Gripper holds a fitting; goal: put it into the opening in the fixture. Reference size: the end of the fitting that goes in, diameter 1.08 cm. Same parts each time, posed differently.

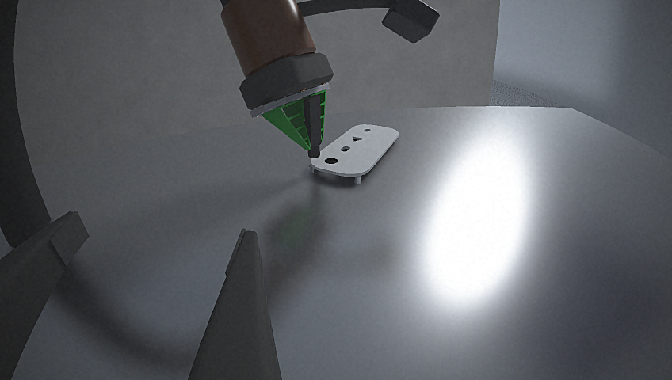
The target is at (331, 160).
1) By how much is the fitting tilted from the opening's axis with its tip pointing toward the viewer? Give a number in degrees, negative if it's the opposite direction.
-2
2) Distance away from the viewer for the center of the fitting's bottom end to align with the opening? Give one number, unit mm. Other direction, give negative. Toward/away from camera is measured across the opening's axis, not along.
3
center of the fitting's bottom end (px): (314, 155)
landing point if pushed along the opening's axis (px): (314, 162)
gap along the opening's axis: 7 mm

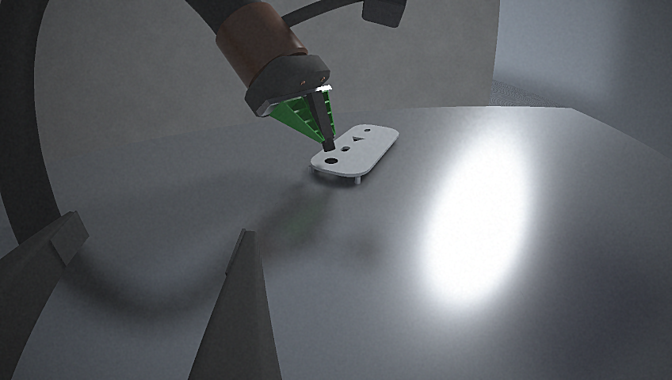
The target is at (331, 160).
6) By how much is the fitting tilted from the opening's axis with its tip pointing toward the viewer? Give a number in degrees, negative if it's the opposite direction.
13
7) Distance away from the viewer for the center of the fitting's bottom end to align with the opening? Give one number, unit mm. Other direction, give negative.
2
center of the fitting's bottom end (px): (329, 150)
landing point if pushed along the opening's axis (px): (330, 161)
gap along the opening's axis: 12 mm

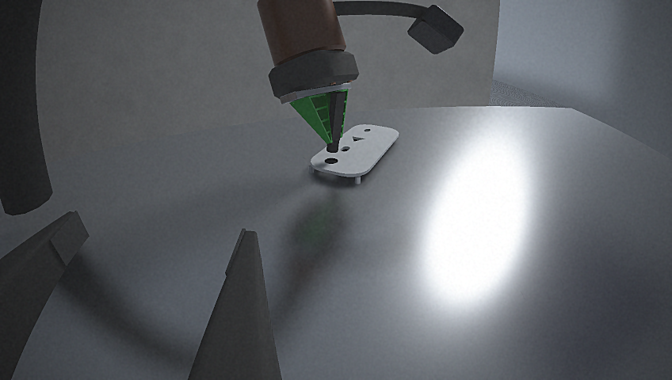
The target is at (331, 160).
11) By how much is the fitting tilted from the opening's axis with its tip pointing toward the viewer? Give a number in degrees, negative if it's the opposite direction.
4
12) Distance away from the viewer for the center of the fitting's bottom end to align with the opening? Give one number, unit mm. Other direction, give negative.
-2
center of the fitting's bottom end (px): (332, 151)
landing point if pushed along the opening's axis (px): (332, 160)
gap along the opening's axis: 9 mm

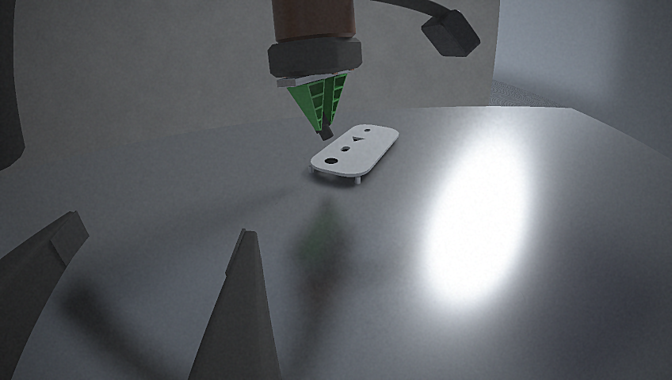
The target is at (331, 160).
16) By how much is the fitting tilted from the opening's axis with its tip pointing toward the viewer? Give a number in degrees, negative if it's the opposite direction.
9
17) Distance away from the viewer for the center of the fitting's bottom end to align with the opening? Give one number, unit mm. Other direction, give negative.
2
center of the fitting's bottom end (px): (328, 138)
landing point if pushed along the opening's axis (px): (328, 161)
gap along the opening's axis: 24 mm

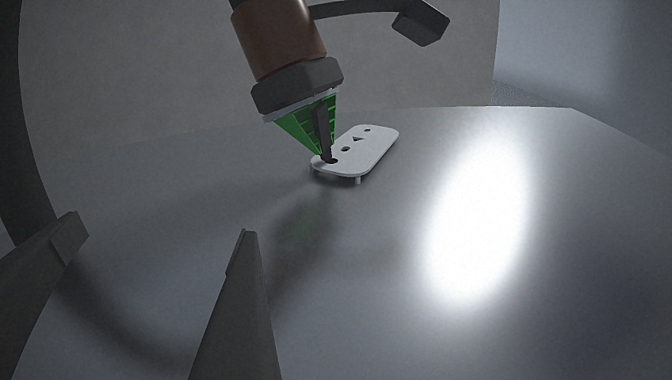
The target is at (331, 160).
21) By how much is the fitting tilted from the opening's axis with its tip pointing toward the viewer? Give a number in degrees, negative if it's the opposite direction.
-14
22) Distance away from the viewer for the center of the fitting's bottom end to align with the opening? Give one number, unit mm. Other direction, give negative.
-1
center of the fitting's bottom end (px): (326, 157)
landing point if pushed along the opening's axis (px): (326, 160)
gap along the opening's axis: 3 mm

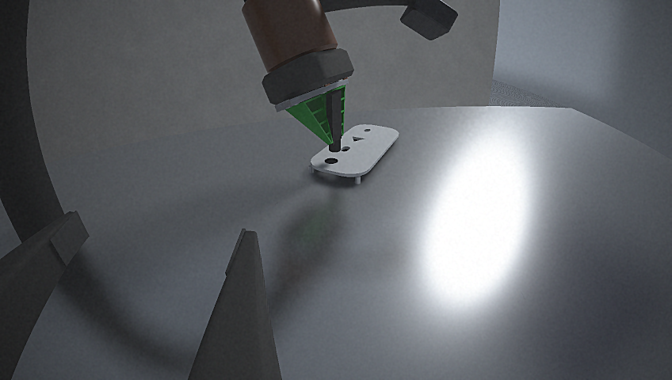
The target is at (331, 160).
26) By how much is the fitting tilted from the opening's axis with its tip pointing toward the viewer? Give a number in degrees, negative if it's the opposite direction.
-2
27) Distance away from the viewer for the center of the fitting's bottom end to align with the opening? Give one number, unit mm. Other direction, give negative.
-2
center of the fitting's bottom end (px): (334, 150)
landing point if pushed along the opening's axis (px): (334, 159)
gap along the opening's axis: 10 mm

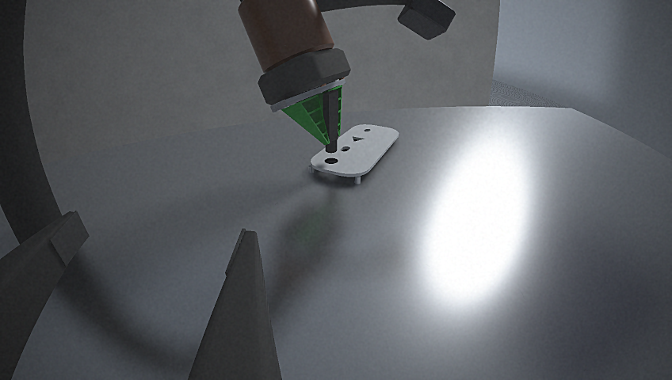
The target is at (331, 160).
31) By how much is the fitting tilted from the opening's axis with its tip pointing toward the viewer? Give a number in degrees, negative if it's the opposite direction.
0
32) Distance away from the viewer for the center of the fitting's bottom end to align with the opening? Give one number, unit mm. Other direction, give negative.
0
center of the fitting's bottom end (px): (331, 150)
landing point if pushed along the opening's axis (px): (331, 160)
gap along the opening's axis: 10 mm

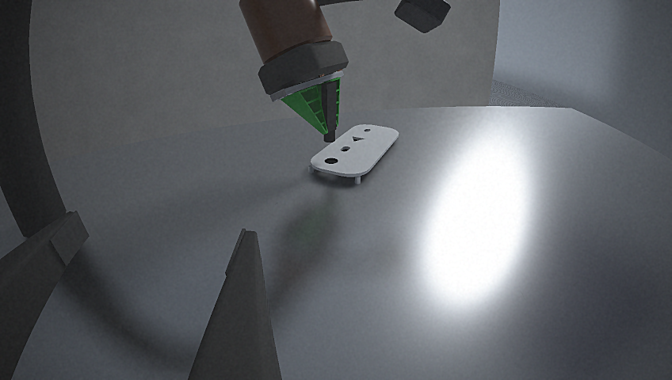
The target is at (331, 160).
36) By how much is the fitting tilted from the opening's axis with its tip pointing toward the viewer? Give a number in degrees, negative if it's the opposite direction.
0
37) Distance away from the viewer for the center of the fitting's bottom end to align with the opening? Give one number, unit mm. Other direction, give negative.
-9
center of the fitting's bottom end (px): (329, 140)
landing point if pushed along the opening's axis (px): (329, 156)
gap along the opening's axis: 17 mm
